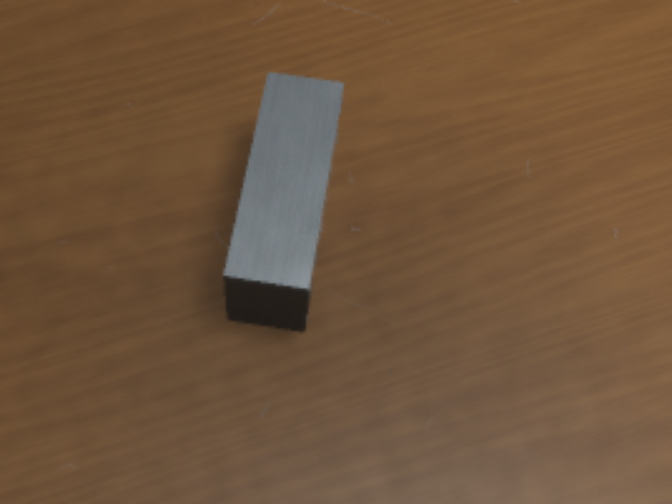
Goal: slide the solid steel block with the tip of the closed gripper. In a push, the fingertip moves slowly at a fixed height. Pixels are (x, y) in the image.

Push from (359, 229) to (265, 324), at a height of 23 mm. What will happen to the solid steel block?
It slides, and turns clockwise by about 15° (seen from above).
